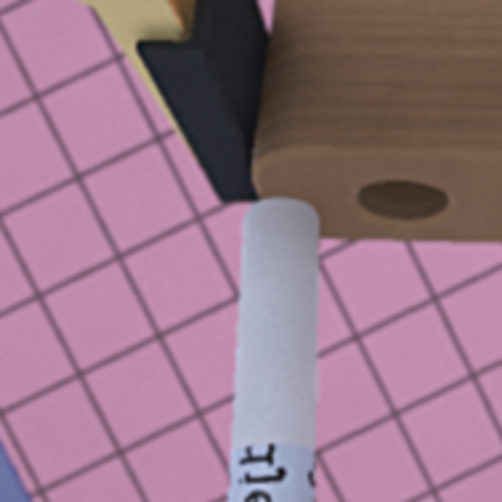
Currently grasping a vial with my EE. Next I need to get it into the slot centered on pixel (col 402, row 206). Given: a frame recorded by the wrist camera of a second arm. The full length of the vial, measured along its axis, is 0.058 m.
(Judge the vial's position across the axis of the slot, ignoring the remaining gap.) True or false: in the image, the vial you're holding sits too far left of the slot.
True
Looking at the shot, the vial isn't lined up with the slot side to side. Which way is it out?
Left
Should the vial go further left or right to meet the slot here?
right
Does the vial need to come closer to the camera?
Yes.
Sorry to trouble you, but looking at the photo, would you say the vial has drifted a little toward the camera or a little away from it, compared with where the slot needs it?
away
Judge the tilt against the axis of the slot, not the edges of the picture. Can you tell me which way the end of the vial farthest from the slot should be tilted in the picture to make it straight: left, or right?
Left
